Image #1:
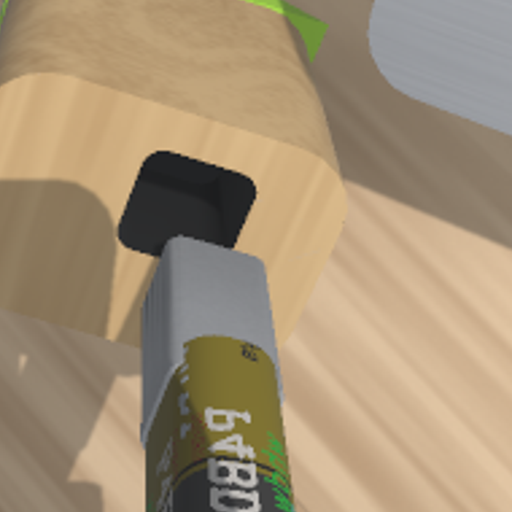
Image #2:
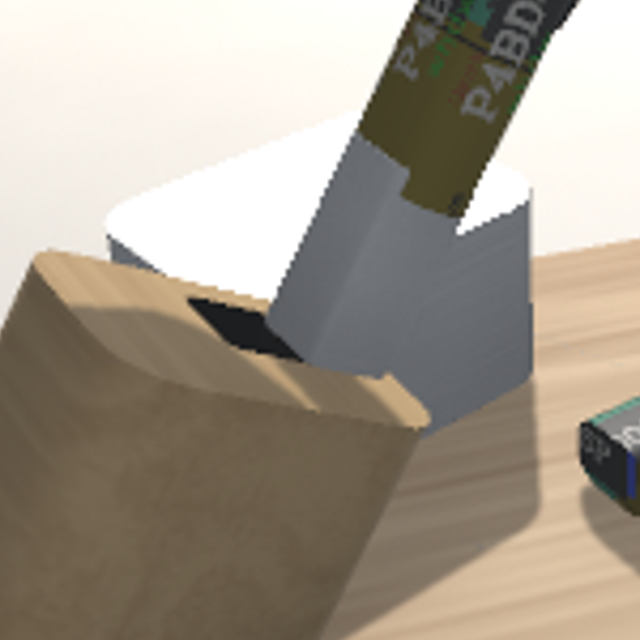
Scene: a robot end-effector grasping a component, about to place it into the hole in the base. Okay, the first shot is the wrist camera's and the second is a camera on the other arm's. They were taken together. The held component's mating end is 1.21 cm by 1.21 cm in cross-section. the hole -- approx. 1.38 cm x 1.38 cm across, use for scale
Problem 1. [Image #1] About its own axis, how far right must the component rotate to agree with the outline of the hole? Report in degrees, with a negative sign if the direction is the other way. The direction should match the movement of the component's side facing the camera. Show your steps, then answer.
Across its tip, its midline runs from (156, 273) to (249, 298)
Matched to the hole, that would run from (156, 272) to (248, 299)
So it's rolled about 1° left
Final answer: +1

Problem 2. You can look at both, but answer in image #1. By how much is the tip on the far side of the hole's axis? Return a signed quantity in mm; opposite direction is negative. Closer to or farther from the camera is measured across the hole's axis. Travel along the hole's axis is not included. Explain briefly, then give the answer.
Image #1: tip at (202, 285), hole at (186, 212)
Image #2: tip at (323, 349), hole at (252, 330)
Let g be the gap along the axis, d the offset away from image #1's camera, and s the offset to the right in image #1
s ≈ 1.5 mm
In image #1 it looks 8.7 mm out along the axis: 0.5 g + 0.87 d - 0.01 s = 8.7
In image #2 it looks 1.3 mm out along the axis: 0.96 g - 0.15 d + 0.25 s = 1.3
Solving: g = 2.3 mm, d = 8.7 mm
Final answer: +8.7
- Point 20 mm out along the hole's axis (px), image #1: (190, 310)
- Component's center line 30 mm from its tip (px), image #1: (213, 456)
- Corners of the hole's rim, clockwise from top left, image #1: (149, 144), (263, 180), (221, 276), (110, 243)
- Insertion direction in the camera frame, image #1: [0.03, -0.46, 0.89]
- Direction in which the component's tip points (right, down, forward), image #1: [0.03, -0.46, 0.89]
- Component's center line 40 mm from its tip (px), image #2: (474, 38)
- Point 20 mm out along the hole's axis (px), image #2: (325, 178)
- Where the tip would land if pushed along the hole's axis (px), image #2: (315, 367)
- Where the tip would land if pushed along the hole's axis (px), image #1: (202, 275)

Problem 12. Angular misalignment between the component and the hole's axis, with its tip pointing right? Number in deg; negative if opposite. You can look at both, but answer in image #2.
0
